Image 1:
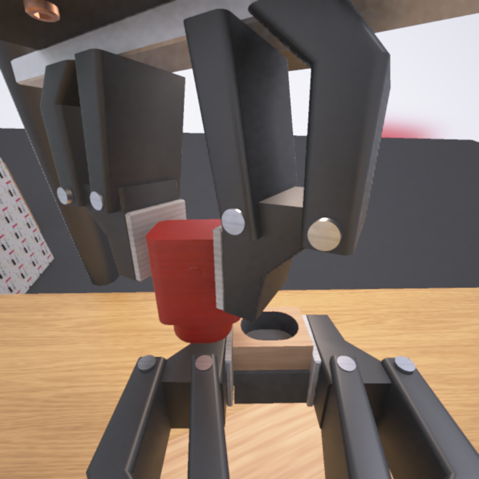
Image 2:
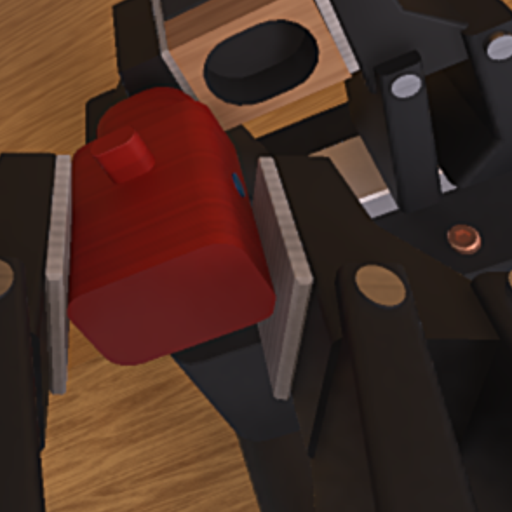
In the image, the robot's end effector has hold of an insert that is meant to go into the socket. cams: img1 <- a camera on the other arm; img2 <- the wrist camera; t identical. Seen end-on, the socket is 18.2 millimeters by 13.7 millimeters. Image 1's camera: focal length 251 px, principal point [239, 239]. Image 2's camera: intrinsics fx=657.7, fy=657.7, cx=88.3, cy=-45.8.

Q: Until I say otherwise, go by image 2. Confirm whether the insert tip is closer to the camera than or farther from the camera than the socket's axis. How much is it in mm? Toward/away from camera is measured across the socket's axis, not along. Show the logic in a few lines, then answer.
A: Image 2: tip at [149, 123], socket at [260, 64]
Image 1: tip at [203, 327], socket at [269, 324]
Let g be the gap along the axis, d the offset away from image 2's camera, and s the offset to the right in image 2
s ≈ -19.1 mm
In image 2 it looks 3.4 mm out along the axis: 0.59 g + 0.8 d + 0.12 s = 3.4
In image 1 it looks -2.5 mm out along the axis: 0.78 g - 0.62 d - 0.08 s = -2.5
Solving: g = 0.3 mm, d = 6.9 mm
Final answer: farther, 6.9 mm
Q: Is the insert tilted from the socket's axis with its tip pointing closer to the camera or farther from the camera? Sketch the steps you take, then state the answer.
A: If it were straight, the insert would be seen about 39° from end-on
It's seen about 41° from end-on
Its tail end leans 41 - 39 = 2° farther from the camera, so its tip points closer to the camera
Final answer: closer
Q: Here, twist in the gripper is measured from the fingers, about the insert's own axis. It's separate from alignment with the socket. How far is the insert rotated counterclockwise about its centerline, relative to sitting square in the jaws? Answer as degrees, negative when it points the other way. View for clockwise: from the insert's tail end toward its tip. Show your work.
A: Across its tip, its midline runs from [105, 143] to [195, 102]
Square in the fingers, that would run from [98, 123] to [200, 123]
So it's rolled about 30° counterclockwise
Final answer: +30
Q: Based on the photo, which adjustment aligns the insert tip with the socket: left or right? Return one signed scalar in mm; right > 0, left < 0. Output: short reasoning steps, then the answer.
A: Tip at [149, 123], socket at [260, 64]
Gap along the axis ≈ 0.4 mm
Pushed straight in, it lands at [149, 122]
Its miss has a component of 121.3 px left
Scale that way ≈ 6.34 px/mm
Offset = 121.3 / 6.34 = 19.1 mm
Final answer: +19.1
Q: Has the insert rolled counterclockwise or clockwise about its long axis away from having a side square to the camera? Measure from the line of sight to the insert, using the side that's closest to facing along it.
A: counterclockwise
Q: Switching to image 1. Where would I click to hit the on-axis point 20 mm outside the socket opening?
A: [271, 267]
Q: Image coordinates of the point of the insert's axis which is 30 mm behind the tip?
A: [196, 237]
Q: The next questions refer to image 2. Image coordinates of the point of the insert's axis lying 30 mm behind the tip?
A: [169, 290]
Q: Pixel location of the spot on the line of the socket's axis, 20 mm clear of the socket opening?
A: [294, 152]
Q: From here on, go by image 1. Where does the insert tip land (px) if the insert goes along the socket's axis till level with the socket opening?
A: [203, 328]
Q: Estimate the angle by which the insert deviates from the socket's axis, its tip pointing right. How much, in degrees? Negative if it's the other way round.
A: 0
